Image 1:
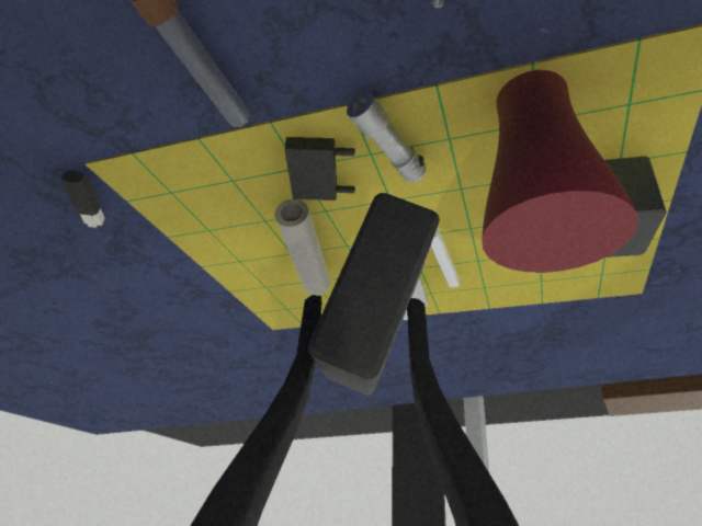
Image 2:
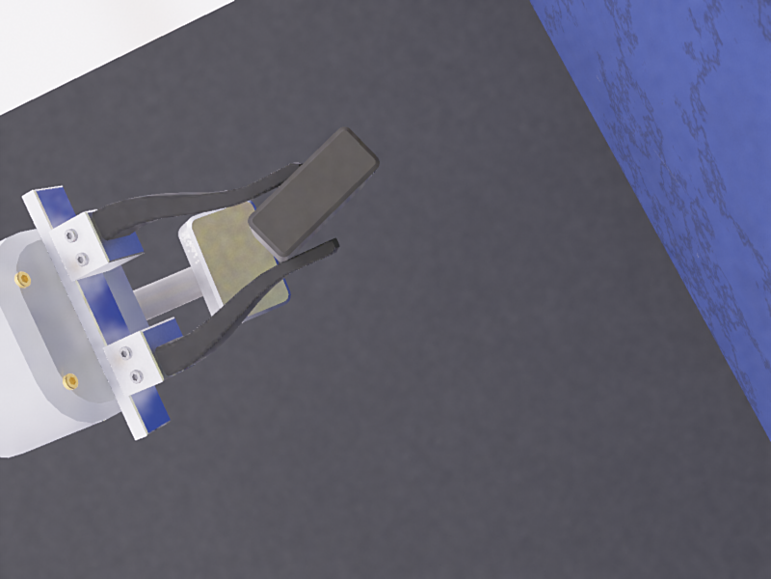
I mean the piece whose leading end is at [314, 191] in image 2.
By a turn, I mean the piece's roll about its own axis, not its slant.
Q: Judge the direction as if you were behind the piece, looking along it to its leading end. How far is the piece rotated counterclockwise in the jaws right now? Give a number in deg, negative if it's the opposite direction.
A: -21
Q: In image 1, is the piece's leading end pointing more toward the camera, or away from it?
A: away
